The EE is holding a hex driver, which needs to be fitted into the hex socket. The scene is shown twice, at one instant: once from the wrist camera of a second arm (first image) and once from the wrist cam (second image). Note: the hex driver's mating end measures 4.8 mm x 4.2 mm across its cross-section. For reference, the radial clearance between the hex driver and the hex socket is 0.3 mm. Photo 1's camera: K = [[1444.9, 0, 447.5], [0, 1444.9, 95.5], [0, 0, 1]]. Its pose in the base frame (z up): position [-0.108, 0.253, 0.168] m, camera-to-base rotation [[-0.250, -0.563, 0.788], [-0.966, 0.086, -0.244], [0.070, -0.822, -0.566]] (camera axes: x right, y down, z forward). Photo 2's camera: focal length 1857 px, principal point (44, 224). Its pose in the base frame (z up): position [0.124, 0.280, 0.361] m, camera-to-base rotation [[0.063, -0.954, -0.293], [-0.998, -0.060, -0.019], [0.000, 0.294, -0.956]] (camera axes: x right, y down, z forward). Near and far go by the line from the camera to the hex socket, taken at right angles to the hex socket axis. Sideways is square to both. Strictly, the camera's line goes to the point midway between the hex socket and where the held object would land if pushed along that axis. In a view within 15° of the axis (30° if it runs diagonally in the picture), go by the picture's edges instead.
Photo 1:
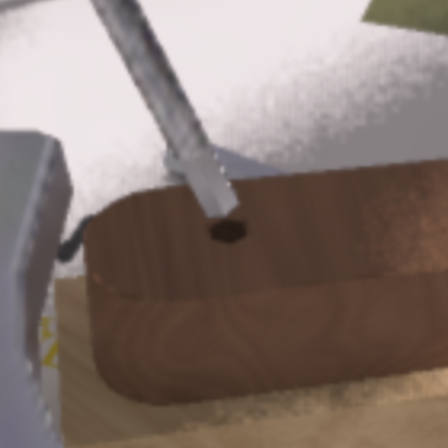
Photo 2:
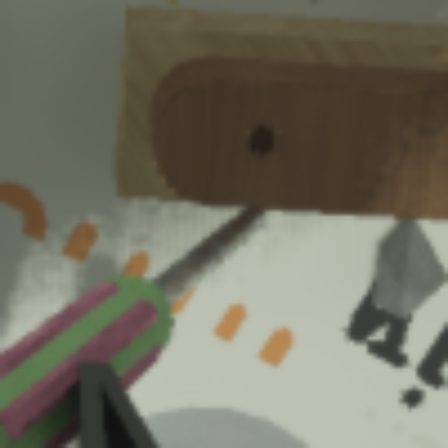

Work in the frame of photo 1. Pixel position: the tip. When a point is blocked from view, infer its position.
(222, 206)

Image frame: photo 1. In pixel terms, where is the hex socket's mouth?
(228, 228)

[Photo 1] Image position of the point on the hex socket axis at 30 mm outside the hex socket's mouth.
(224, 41)

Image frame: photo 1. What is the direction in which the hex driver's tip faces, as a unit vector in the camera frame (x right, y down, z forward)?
[0.29, 0.77, 0.57]

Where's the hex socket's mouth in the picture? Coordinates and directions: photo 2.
(263, 141)

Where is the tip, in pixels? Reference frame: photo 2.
(254, 217)

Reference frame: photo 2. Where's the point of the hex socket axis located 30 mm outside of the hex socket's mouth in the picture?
(283, 187)

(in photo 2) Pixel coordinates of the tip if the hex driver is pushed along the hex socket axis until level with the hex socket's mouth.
(247, 197)

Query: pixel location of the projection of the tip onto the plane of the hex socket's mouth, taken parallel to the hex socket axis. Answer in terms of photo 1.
(224, 281)

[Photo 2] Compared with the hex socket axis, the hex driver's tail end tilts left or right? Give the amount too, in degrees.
left, 17 deg

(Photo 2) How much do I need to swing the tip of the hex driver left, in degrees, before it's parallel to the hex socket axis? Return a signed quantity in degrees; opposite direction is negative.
17

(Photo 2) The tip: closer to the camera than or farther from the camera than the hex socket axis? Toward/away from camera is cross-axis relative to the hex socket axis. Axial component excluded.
farther

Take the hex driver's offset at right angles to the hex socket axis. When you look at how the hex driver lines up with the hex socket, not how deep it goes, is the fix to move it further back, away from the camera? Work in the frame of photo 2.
No

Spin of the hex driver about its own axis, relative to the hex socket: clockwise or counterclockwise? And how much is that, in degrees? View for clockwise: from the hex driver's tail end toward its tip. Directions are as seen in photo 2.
Can't tell exactly from this view: somewhere between 17 deg clockwise and 11 deg counterclockwise. A closer look or another angle would help.

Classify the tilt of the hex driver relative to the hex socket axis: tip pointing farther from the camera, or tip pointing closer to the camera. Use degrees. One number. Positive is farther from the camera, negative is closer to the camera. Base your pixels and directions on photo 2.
12

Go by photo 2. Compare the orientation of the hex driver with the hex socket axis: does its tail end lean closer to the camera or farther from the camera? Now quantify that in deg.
closer, 12 deg

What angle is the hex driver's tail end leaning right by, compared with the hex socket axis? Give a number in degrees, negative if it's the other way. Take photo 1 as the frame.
-21

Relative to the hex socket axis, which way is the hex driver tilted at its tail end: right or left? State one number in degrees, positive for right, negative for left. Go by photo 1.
-21
